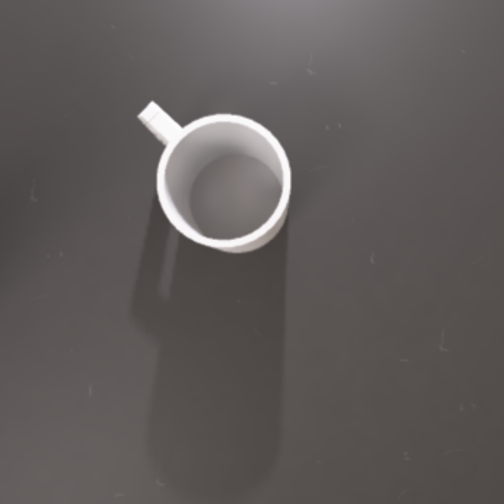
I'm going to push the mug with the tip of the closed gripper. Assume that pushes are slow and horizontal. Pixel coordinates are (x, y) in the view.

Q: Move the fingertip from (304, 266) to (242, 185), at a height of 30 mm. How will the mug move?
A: It slides, and turns counterclockwise by about 25° (seen from above).

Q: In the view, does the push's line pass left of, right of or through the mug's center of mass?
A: Right of it

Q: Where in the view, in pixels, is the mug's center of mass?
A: (224, 186)

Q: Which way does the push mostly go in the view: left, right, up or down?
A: up
